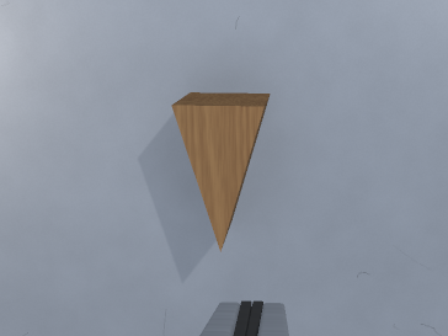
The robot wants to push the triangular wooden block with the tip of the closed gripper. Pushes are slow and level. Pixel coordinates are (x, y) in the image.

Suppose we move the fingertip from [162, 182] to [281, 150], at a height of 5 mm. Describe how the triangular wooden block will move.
It slides, and turns counterclockwise by about 70° (seen from above).

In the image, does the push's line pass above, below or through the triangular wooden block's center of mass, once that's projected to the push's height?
Below it

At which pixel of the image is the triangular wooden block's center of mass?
[225, 146]

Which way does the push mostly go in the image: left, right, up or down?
right
